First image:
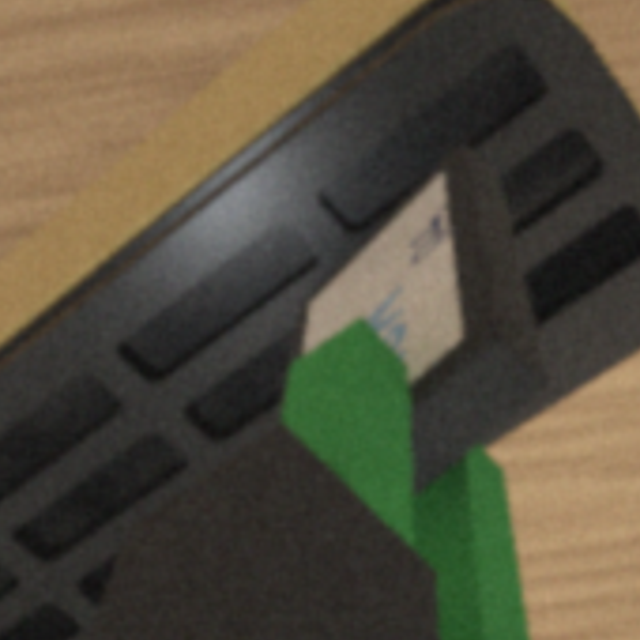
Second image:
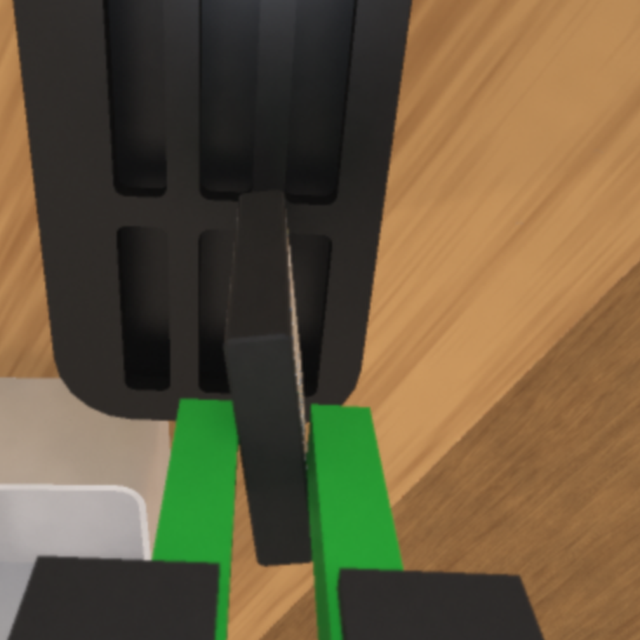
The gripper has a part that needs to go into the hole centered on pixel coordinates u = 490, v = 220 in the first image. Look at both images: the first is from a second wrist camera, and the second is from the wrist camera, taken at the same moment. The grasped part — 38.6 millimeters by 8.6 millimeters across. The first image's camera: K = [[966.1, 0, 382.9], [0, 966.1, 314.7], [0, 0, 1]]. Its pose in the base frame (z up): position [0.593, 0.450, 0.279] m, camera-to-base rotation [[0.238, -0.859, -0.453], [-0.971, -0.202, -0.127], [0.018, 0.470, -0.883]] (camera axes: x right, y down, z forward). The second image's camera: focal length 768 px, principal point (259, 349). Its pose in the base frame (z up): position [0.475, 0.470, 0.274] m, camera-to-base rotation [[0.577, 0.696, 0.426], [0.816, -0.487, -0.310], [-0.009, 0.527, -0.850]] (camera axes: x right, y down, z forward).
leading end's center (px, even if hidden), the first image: (394, 243)
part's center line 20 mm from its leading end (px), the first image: (395, 303)
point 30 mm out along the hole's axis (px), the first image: (515, 301)
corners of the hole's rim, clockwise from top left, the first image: (376, 266), (574, 121), (610, 171), (413, 309)
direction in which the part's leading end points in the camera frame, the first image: [0.01, -0.49, 0.87]
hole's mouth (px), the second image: (222, 317)
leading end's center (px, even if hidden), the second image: (271, 284)
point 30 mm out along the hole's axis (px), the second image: (214, 396)
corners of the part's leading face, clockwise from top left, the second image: (240, 195), (281, 191), (298, 363), (262, 366)
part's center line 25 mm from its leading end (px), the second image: (272, 345)
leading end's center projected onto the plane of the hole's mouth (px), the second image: (271, 265)
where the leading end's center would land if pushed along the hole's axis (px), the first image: (393, 222)

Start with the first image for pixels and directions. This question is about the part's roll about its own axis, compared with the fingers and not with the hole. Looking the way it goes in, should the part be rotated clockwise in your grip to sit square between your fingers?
Yes

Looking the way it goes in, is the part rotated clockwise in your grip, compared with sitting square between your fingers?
No

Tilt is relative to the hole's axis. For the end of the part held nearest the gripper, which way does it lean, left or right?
left

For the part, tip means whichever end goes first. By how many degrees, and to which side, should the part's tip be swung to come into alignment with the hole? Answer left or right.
1.9 degrees, left

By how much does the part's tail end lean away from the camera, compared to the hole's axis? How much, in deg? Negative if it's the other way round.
1.2

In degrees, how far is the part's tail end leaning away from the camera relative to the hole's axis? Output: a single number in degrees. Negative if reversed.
1.2

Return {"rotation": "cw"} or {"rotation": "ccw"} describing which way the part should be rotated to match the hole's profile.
{"rotation": "cw"}

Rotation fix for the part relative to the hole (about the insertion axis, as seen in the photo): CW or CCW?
CW

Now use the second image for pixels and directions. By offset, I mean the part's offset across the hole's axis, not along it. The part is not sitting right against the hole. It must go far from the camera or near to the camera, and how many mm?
Far from the camera, by 13.0 mm.
